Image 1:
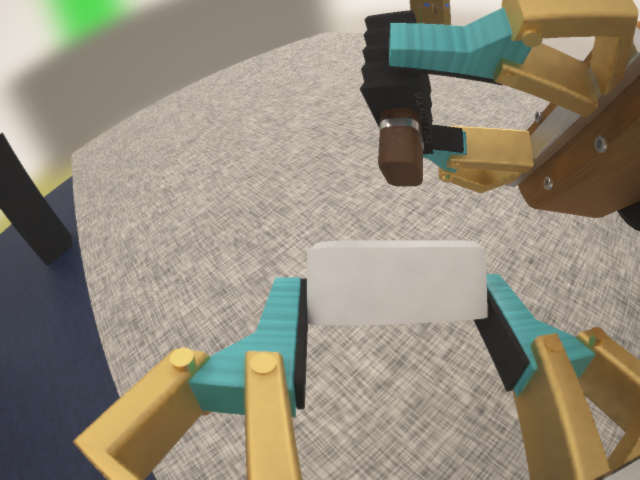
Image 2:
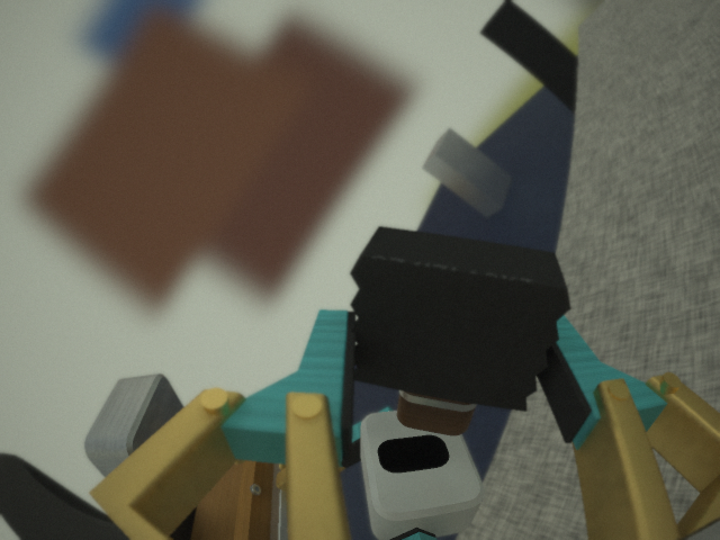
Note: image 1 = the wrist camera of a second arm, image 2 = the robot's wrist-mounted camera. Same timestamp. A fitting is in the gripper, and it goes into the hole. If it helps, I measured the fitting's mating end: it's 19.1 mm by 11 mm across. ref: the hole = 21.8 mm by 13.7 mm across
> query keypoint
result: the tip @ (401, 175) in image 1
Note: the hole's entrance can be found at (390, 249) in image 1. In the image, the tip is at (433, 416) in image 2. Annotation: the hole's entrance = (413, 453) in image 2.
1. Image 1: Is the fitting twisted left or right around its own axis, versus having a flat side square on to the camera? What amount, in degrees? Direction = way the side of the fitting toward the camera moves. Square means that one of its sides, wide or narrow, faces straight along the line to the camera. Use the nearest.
Left, 11°

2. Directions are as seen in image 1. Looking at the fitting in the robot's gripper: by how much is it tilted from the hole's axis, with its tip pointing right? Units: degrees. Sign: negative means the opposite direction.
-6

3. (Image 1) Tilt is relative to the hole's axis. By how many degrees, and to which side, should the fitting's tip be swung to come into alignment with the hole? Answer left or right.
6 degrees, right

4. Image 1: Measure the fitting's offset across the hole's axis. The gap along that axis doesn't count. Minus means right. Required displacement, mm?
4.1 mm

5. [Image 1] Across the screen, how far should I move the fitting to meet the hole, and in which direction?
4.1 mm to the left

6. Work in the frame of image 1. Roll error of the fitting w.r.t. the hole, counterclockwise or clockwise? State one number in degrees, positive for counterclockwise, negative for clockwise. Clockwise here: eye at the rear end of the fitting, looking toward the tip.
-23

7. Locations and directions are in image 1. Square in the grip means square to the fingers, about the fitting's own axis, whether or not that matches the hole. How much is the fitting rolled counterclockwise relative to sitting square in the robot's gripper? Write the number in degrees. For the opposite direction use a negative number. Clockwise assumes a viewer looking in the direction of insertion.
-16

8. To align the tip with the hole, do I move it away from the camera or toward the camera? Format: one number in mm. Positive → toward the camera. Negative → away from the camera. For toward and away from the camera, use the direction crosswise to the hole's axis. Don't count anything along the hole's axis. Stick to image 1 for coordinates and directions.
3.3

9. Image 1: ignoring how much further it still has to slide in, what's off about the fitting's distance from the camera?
it's too far
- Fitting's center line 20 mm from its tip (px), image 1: (402, 115)
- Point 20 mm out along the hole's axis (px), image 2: (420, 409)
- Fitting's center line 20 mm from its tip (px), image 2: (445, 362)
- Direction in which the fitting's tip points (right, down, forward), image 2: [-0.01, 0.86, 0.50]
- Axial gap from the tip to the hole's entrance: 21.5 mm
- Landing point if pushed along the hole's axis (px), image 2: (424, 464)
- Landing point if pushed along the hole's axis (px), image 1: (406, 250)

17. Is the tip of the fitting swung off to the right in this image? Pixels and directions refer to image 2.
No.

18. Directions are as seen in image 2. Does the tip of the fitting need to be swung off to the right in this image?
Yes.
